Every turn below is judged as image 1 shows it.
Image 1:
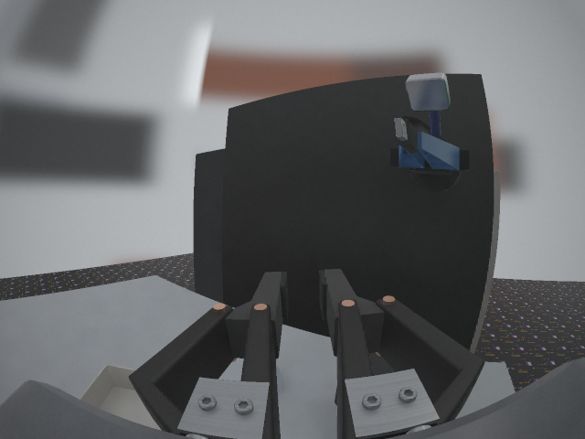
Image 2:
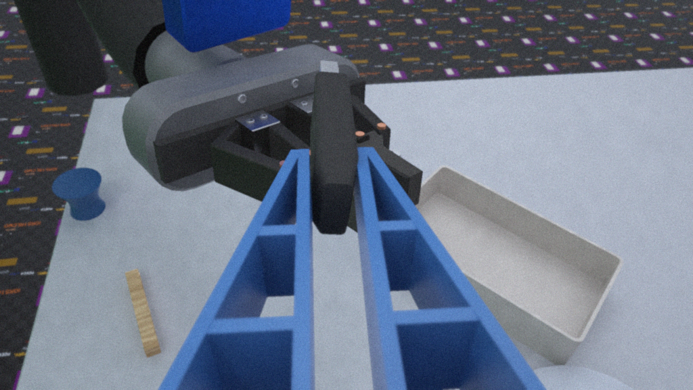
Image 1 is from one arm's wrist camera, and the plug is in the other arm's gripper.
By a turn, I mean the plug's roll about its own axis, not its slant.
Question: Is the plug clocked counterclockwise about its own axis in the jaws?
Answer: yes

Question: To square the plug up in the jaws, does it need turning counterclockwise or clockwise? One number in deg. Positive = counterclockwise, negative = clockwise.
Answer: -7

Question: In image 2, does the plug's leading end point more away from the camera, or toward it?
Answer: away
